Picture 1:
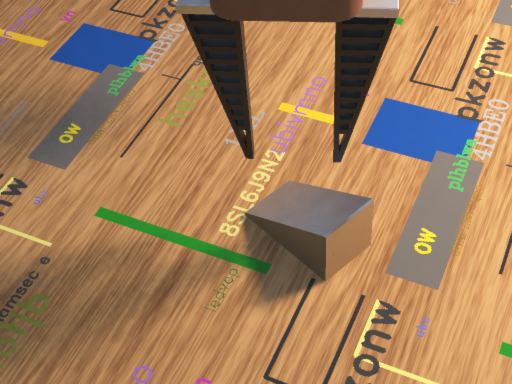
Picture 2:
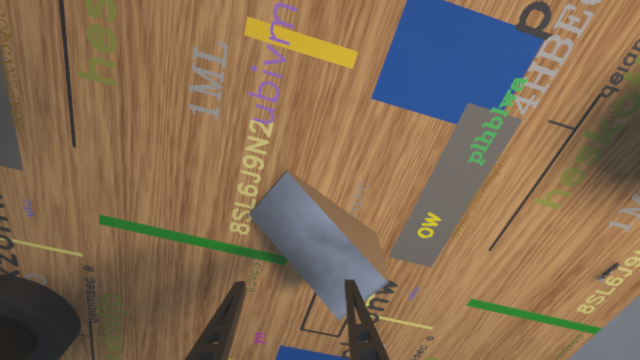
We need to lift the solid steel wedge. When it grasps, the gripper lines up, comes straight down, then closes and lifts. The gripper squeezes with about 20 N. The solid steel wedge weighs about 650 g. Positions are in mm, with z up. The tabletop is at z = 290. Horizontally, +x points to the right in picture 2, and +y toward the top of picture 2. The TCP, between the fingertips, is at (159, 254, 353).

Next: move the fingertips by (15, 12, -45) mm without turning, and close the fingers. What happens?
It slips out of the fingers as they lift.

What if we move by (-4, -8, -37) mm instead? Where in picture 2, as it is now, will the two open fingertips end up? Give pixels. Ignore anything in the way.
(253, 249) and (333, 247)

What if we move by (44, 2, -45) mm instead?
(330, 229) and (409, 227)

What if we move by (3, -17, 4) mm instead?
(253, 314) and (349, 313)

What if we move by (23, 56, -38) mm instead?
(292, 154) and (387, 152)
